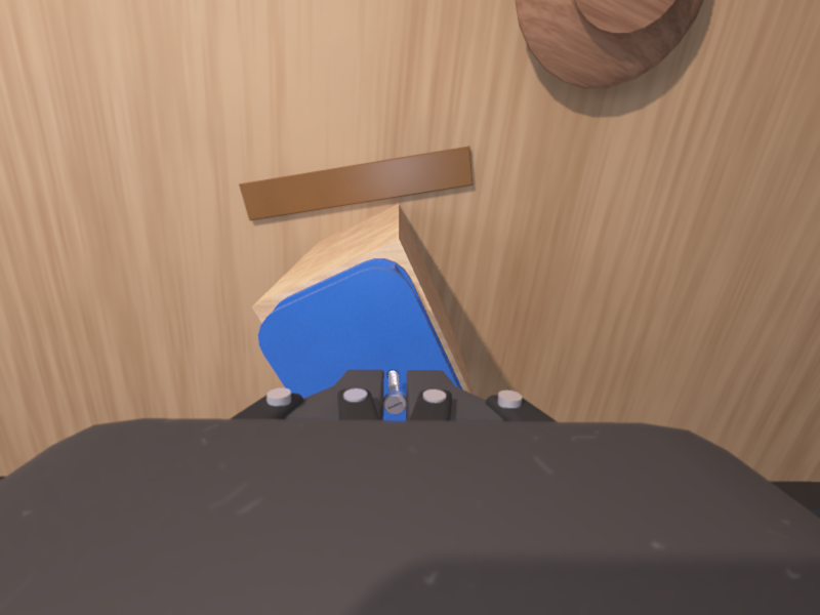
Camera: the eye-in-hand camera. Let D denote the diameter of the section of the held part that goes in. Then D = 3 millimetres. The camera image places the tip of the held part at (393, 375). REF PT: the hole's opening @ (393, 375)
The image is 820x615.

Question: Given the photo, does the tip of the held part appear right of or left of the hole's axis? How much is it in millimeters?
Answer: 0.0 mm
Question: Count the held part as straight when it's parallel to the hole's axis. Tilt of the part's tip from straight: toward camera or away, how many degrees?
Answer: Away, 4°
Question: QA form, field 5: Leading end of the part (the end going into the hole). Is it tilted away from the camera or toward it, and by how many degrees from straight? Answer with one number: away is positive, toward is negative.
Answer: 4°
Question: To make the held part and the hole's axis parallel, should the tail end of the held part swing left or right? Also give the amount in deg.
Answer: Left, 2°
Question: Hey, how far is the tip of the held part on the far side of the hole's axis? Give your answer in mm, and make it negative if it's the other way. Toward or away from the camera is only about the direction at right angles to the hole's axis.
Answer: -2.4
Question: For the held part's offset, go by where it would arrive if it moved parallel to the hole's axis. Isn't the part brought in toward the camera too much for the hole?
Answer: Yes
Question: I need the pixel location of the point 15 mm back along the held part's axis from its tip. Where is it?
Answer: (394, 402)
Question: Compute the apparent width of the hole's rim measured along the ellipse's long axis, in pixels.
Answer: 12 px
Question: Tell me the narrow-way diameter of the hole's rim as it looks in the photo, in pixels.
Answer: 11 px
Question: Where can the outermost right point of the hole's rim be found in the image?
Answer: (399, 375)
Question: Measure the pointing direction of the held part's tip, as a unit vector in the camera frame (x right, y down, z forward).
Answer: [-0.05, -0.30, 0.95]
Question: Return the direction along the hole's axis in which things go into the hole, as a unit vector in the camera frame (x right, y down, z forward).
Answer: [-0.01, -0.36, 0.93]
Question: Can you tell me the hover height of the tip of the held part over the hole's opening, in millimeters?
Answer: 4.0 mm
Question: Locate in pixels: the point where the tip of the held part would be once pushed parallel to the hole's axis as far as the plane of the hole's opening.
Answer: (393, 368)
